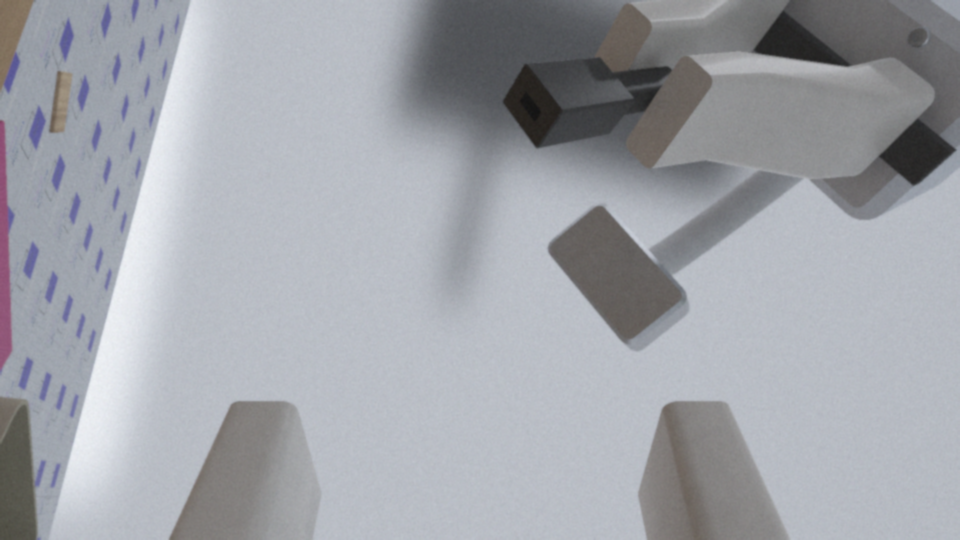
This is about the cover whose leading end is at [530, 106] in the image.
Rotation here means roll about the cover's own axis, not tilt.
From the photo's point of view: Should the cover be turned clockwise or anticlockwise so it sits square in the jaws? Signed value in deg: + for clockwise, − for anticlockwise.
-6

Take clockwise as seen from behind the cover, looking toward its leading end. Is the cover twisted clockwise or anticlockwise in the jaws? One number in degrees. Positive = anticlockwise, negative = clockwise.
6

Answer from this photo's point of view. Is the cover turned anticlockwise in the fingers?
No
